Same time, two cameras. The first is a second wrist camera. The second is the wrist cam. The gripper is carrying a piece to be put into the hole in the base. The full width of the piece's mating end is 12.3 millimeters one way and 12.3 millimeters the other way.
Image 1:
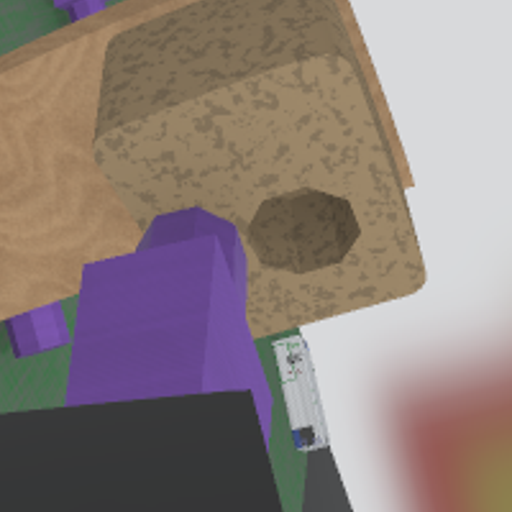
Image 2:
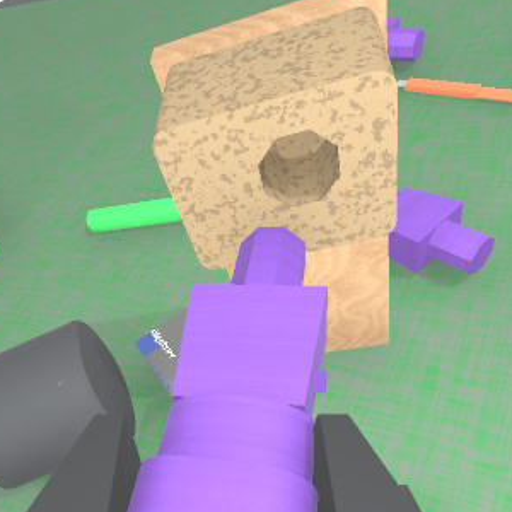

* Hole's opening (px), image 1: (303, 232)
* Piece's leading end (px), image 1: (191, 250)
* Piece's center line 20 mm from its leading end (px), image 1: (180, 361)
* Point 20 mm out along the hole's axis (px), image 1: (319, 353)
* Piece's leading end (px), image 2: (273, 251)
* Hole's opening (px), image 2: (299, 171)
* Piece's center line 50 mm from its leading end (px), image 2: (226, 496)
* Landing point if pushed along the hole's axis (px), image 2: (273, 234)
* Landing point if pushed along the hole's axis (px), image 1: (191, 222)

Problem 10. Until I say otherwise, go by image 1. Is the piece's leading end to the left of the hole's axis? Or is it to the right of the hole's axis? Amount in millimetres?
Left, 13.8 mm

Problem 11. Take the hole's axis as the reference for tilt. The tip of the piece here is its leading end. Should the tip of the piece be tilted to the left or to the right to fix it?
The tip should be tilted to the left.

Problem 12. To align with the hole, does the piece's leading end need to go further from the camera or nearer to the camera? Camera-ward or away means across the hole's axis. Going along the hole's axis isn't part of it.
Further

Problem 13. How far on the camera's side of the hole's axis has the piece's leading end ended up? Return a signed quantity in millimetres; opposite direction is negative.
2.9

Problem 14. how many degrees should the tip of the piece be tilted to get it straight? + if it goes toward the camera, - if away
+8°

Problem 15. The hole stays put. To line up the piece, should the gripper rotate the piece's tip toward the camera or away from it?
Rotate the tip 8° toward the camera.
